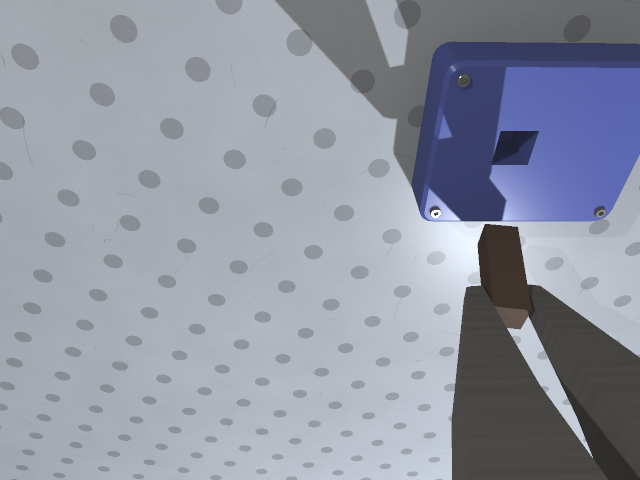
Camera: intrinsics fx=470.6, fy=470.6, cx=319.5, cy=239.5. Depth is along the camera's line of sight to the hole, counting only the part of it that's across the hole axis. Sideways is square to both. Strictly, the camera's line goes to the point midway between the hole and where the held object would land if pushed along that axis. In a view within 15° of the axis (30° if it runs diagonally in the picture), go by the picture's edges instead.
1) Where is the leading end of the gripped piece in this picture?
(497, 235)

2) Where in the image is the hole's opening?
(514, 148)

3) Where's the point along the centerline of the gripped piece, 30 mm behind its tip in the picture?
(505, 302)

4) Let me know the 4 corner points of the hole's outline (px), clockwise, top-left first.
(500, 130), (539, 130), (527, 164), (491, 164)

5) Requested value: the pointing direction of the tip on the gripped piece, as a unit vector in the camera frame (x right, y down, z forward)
[0.15, -0.75, 0.64]

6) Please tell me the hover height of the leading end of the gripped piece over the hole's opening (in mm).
5.6 mm

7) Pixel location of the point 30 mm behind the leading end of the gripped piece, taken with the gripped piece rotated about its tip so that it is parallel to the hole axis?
(525, 293)

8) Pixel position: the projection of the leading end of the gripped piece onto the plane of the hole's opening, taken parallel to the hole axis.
(492, 226)

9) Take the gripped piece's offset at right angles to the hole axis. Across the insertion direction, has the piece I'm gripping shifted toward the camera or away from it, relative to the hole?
It has shifted away from the camera.

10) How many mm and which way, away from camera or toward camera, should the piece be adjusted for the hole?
27.2 mm toward the camera.

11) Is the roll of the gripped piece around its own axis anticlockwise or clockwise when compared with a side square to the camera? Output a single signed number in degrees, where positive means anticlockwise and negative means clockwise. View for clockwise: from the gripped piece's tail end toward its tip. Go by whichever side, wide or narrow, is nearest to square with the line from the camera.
-19

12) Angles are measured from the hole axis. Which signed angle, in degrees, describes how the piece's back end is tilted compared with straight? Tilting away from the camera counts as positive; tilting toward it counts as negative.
+2°

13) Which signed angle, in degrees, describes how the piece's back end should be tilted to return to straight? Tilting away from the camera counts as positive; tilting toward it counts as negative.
-2°

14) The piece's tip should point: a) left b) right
a

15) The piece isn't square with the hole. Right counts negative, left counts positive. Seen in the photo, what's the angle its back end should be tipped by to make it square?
-14°

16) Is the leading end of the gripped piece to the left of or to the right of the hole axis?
left

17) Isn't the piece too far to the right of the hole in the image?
No

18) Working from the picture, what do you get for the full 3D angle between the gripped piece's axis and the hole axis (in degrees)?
14°
